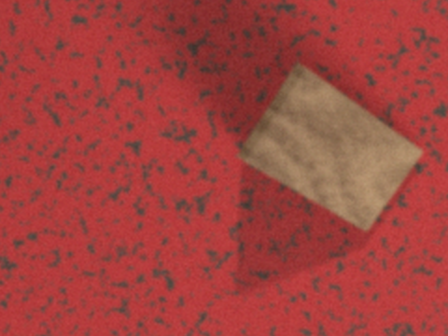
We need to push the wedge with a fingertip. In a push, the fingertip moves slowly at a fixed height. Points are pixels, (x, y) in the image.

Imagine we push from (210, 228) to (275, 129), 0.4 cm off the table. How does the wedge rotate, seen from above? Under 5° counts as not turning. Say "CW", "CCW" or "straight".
CW
